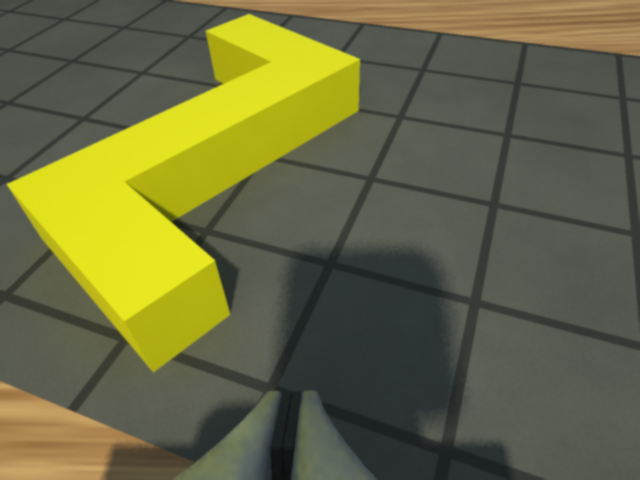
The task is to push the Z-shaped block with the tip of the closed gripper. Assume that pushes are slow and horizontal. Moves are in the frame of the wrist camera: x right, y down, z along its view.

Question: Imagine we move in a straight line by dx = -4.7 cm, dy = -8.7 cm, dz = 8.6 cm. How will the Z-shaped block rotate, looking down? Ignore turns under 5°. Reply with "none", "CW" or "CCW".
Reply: CW

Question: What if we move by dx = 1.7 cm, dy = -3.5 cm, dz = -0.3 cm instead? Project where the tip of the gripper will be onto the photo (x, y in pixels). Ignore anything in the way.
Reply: (366, 252)

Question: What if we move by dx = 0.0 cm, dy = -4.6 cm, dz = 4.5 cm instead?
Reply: (300, 213)
